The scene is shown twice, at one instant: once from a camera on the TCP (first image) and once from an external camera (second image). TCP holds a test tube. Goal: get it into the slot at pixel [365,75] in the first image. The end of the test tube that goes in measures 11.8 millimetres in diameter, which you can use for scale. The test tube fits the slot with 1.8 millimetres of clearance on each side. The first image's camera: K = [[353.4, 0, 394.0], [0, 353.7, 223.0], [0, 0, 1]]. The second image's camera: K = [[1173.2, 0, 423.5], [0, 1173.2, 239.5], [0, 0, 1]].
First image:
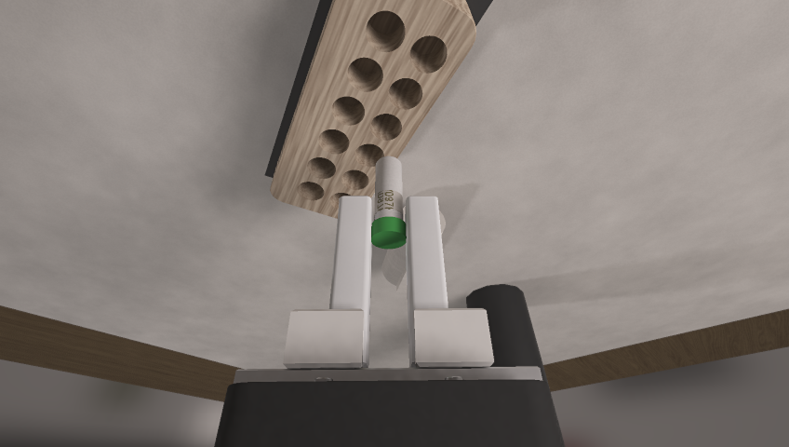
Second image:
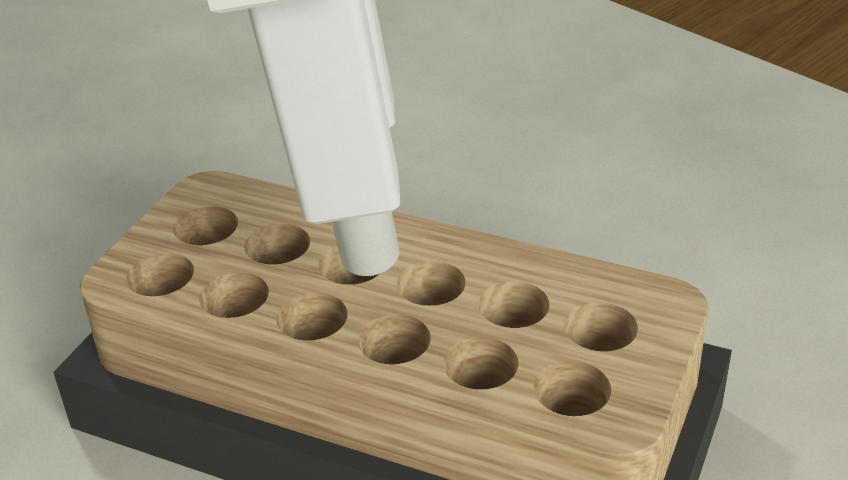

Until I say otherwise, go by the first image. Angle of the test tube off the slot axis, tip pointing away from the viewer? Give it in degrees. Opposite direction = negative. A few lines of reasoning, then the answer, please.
Tip at (388, 164)
30 mm back along its center line: (388, 219)
If it were straight, that would be at (388, 214)
The difference has a component of 5.5 px away from the viewer
At about 1.62 px/mm, that's 5.5 / 1.62 = 3.4 mm
Its back end leans asin(3.4 / 30) = 7° that way, so its tip points toward the viewer
Answer: -7
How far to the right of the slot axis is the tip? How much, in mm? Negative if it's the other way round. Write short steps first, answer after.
Tip at (388, 164), slot at (365, 75)
Gap along the axis ≈ 22.9 mm
Pushed straight in, it lands at (388, 133)
Its miss has a component of 24.7 px to the right
Scale that way ≈ 2.18 px/mm
Offset = 24.7 / 2.18 = 11.3 mm
Answer: 11.3
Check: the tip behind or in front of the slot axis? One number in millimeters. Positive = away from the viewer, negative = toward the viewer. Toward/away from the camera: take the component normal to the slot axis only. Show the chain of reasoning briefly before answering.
The first image: tip at (388, 164), slot at (365, 75)
The second image: tip at (371, 258), slot at (513, 304)
Let g be the gap along the axis, d the offset away from the first image's camera, and s the offset to the right in the first image
s ≈ 11.3 mm
In the first image it looks 35.7 mm out along the axis: 0.47 g + 0.88 d - 0.07 s = 35.7
In the second image it looks 8.4 mm out along the axis: 0.75 g - 0.05 d - 0.66 s = 8.4
Solving: g = 23.1 mm, d = 29.1 mm
Answer: 29.1
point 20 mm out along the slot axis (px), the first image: (363, 101)
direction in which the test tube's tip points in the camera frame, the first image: [-0.01, -0.84, 0.55]
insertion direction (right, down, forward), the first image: [-0.01, -0.77, 0.64]
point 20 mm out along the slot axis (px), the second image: (515, 231)
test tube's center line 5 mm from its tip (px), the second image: (366, 239)
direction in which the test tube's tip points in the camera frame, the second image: [0.15, 0.78, 0.61]
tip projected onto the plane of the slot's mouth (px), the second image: (378, 343)
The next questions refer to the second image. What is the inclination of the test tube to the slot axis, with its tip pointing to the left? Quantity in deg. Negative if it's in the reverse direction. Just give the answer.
-6
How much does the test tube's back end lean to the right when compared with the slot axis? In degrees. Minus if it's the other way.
-6
